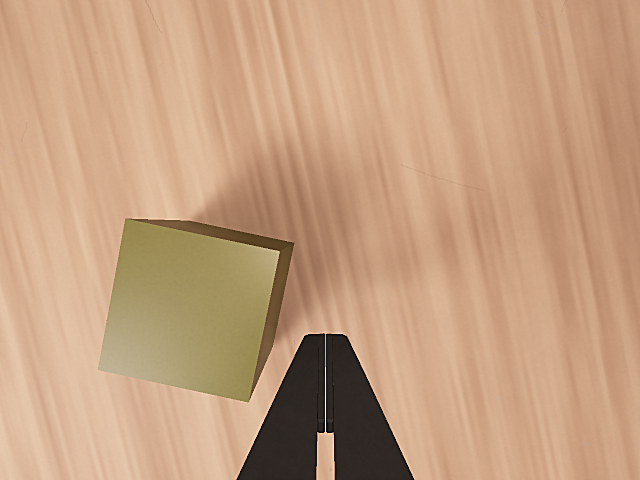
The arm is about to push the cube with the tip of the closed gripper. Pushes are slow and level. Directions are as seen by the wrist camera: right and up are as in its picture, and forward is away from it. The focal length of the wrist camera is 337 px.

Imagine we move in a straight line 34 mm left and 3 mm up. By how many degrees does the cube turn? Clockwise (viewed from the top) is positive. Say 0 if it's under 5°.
43
